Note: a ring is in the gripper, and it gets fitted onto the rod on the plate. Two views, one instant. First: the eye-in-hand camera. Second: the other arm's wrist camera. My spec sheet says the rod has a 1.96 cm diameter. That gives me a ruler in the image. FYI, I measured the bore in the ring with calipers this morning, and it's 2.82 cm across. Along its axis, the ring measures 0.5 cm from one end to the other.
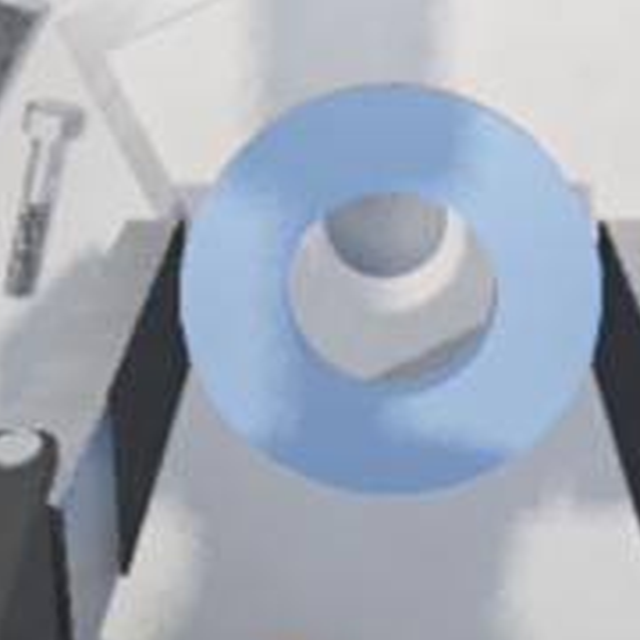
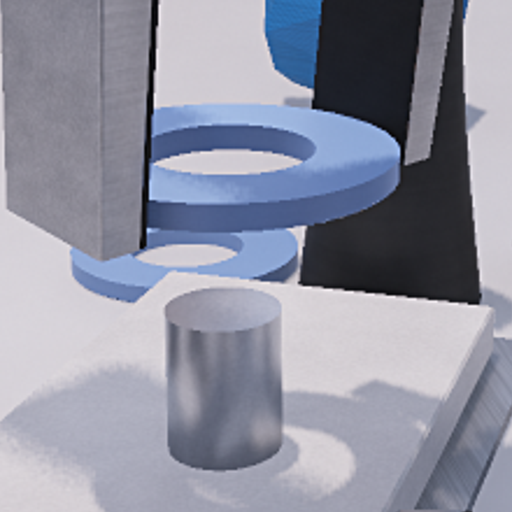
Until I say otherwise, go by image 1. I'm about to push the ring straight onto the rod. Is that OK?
Yes. It's lined up and straight, so guide it straight on.
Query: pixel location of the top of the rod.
(385, 218)
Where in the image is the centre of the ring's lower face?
(390, 282)
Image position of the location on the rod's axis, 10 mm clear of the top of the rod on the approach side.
(385, 240)
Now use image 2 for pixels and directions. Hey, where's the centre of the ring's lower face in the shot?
(229, 175)
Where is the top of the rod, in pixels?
(223, 308)
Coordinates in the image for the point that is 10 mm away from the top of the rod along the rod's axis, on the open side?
(222, 253)
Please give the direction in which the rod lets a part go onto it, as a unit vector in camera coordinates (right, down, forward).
[-0.05, 0.95, 0.31]
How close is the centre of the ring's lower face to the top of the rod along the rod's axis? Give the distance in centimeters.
2.39 cm
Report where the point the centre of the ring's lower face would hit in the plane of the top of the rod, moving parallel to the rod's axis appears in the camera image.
(231, 309)
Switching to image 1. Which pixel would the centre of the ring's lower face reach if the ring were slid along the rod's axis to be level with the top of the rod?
(390, 226)
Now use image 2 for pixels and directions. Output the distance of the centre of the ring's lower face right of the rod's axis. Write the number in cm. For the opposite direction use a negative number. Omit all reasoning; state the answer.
0.14
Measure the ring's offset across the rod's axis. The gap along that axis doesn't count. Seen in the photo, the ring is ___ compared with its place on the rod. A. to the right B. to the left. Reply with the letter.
A
